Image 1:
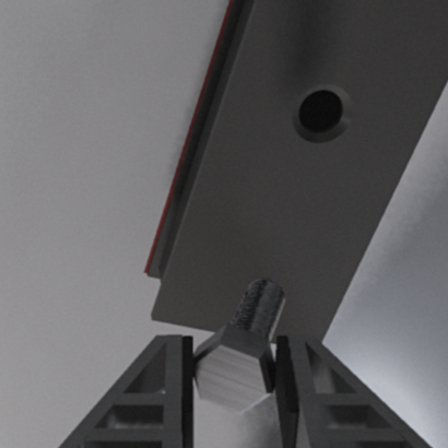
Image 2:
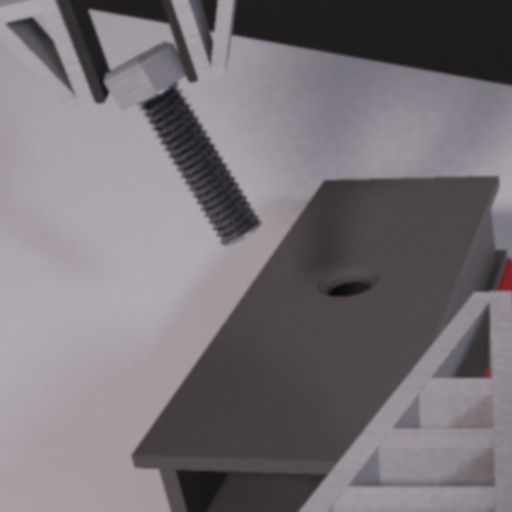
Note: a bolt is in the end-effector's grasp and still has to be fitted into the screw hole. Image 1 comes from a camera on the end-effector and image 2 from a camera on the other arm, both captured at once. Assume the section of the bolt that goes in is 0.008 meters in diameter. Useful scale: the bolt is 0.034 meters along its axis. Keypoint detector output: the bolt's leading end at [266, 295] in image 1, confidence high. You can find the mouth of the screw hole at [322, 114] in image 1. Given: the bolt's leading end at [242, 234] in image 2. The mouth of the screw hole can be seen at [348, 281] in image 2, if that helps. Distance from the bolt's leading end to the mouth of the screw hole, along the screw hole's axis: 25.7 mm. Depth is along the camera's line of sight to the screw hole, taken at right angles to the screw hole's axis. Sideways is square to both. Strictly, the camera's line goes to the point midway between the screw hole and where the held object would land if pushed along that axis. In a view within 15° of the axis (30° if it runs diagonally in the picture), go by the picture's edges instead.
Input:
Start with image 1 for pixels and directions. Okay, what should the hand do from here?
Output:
Tilt the bolt's rear end 14 deg to the right and 17 deg away from the viewer, pivoting on its tip. Shift the bolt 24 mm to the right and 18 mm toward the viewer. Then push it straight in.
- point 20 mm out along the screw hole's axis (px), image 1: [346, 154]
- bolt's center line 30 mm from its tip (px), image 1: [234, 368]
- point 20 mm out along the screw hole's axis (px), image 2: [331, 190]
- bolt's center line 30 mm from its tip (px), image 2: [147, 78]
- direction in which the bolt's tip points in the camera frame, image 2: [0.46, 0.84, 0.31]
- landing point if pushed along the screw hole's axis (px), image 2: [270, 361]
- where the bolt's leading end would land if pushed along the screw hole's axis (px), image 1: [246, 231]
